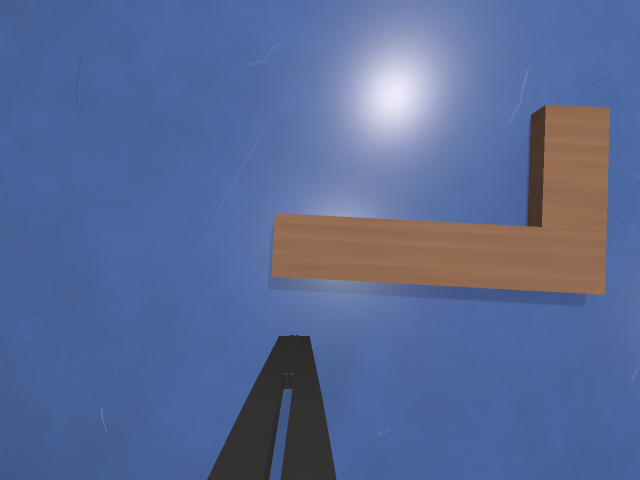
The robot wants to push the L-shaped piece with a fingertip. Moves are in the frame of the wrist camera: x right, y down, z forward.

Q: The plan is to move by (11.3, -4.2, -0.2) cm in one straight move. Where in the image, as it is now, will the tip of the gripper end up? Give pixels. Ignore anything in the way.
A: (546, 248)

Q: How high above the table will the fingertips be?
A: 0.8 cm

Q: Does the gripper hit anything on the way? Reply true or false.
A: true

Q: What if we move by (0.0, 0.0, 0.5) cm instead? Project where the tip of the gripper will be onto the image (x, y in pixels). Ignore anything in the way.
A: (295, 338)
